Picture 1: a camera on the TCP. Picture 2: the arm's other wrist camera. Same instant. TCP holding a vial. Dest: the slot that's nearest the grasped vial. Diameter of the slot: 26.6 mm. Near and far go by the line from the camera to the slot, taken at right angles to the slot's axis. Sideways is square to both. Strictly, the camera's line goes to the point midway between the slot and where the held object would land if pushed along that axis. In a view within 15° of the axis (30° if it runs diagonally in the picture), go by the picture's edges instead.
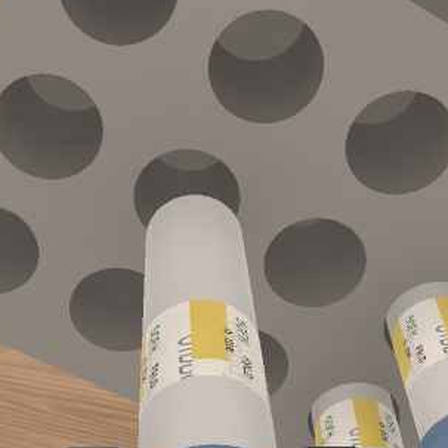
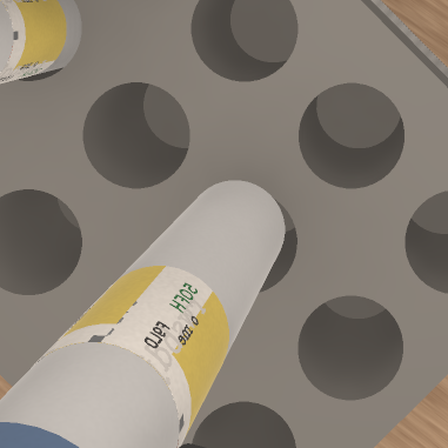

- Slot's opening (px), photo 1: (186, 199)
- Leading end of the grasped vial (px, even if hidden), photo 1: (193, 237)
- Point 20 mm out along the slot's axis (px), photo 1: (185, 237)
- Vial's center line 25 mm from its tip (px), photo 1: (196, 287)
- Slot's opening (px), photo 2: (244, 242)
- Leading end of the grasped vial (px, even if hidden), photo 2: (236, 227)
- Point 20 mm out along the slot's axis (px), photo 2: (226, 272)
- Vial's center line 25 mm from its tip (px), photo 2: (206, 270)
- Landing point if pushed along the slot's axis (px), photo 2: (243, 216)
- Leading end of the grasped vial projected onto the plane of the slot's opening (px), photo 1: (194, 221)
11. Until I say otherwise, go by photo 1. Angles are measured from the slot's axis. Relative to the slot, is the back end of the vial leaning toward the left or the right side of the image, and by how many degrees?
Toward the right side, 2 degrees
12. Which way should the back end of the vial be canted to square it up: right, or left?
It should be canted left.
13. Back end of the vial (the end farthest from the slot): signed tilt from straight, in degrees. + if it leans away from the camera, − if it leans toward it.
-3°
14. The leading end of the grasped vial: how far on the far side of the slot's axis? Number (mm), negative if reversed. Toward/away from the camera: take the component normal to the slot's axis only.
6.2
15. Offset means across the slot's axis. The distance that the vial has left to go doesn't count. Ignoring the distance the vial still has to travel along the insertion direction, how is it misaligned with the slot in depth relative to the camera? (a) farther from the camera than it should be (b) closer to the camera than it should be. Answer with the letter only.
a
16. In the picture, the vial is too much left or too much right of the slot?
Too much right
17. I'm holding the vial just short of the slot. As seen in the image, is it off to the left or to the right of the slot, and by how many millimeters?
To the right, 2.1 mm
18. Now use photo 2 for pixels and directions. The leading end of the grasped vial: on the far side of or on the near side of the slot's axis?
Near side
